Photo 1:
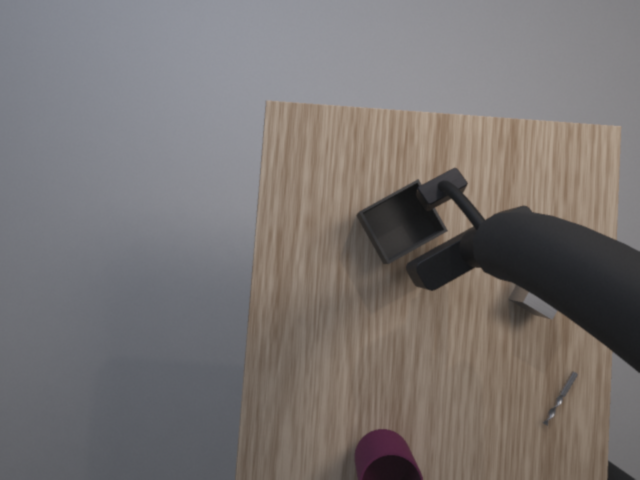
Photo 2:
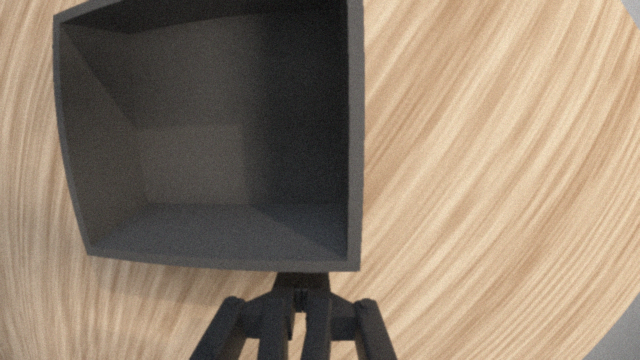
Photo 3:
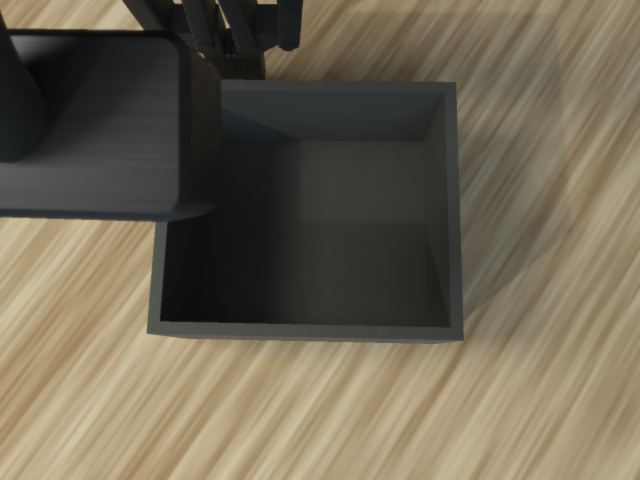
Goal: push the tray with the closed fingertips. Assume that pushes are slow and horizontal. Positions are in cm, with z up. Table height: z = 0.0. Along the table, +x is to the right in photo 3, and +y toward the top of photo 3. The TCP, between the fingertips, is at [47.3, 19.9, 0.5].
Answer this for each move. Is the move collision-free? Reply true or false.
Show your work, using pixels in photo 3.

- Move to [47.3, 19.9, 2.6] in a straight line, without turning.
Path of the gripper's tip: [244, 81] to [236, 56]
Height above the table: 0.5 cm to 2.6 cm
Nothing is in the way.
Answer: true
